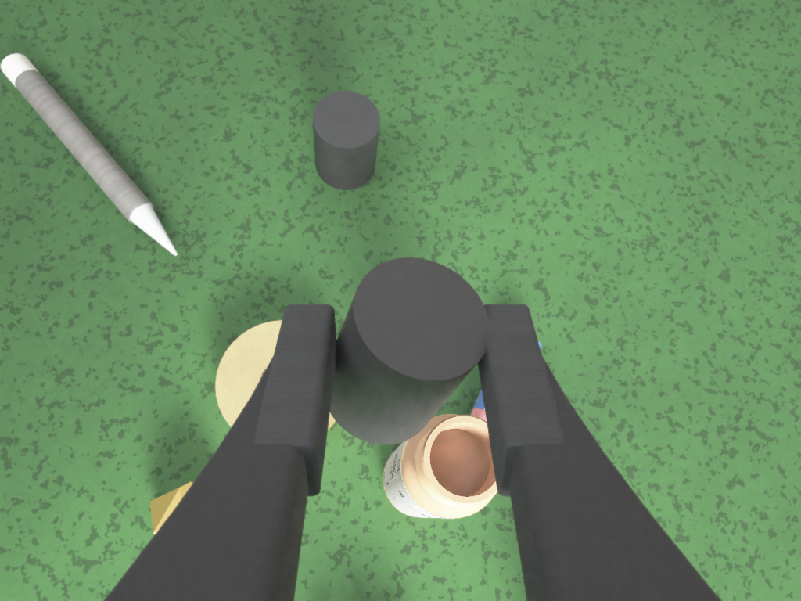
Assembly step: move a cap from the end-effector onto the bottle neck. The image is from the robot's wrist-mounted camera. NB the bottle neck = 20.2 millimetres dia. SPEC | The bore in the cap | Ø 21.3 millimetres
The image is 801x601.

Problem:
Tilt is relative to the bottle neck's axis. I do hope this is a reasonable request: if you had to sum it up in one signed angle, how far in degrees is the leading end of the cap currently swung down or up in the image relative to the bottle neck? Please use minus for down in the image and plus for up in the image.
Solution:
-14°
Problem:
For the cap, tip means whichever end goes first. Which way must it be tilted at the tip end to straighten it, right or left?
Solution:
right
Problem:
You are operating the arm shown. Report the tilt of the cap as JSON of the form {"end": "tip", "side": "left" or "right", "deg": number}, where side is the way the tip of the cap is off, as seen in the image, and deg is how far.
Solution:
{"end": "tip", "side": "left", "deg": 10}
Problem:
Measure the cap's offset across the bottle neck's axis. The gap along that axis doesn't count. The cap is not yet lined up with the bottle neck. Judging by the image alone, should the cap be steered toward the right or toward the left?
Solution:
Toward the right
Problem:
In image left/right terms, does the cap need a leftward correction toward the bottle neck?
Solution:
No
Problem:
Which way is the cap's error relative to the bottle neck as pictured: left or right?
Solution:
Left
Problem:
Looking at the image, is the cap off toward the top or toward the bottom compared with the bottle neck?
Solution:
It's off toward the top of the image.
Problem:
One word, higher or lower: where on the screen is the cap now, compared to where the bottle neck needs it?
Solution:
higher
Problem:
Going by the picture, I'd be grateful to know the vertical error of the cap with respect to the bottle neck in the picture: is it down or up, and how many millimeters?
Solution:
Up, 14 mm
